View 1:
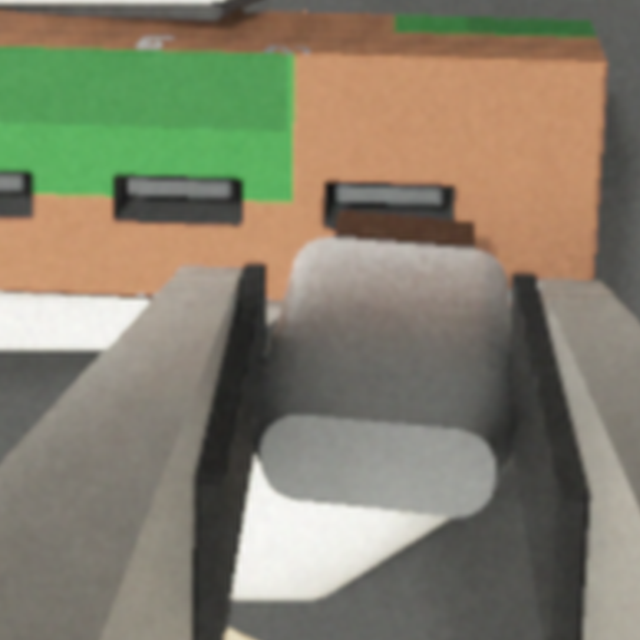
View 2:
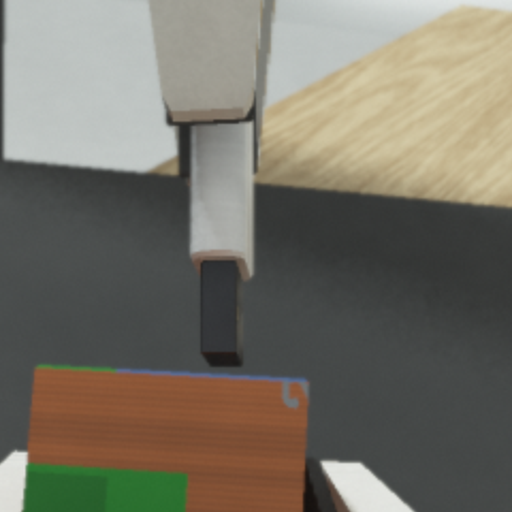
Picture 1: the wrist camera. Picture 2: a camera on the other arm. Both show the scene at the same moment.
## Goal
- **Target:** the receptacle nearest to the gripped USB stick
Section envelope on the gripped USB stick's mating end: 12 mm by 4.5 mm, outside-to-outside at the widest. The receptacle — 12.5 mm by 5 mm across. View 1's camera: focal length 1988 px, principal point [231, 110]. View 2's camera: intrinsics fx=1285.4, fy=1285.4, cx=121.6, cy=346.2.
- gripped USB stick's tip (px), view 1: [405, 239]
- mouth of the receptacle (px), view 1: [388, 207]
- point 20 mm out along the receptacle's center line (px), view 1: [388, 287]
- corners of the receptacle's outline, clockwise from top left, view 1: [322, 180], [456, 184], [454, 234], [321, 229]
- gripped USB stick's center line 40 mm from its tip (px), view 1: [383, 412]
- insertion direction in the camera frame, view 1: [0.08, -0.29, 0.95]
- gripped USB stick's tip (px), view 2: [222, 360]
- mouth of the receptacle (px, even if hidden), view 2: [223, 442]
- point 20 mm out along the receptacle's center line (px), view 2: [233, 288]
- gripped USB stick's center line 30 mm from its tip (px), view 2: [222, 136]
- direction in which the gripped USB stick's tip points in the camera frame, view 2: [-0.01, 0.99, -0.15]
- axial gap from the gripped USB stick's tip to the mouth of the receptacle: 10.7 mm
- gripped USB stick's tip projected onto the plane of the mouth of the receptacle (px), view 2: [217, 443]
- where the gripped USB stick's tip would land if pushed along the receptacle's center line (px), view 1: [404, 199]
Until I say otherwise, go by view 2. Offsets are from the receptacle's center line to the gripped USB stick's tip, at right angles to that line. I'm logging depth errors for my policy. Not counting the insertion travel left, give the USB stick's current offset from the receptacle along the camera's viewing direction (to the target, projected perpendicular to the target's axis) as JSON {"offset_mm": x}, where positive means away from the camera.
{"offset_mm": 1.5}
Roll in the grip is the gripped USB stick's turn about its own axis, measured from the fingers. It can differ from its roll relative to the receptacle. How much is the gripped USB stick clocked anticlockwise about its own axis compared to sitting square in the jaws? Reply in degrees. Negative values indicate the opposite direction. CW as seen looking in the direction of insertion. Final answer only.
-2
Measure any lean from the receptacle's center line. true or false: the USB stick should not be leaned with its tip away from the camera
true
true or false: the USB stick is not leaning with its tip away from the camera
false
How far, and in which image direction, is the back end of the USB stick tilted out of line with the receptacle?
3° to the left
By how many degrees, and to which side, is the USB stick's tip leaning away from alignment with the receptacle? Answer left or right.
3 degrees, right
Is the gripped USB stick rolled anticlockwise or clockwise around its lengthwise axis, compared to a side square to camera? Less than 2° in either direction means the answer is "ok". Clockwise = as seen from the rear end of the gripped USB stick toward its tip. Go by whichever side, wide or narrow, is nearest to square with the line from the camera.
clockwise
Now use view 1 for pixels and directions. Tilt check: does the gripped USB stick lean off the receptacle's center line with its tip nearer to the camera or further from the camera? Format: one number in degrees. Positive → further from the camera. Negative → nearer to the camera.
3
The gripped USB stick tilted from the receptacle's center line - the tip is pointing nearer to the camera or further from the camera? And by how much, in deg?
further, 3°
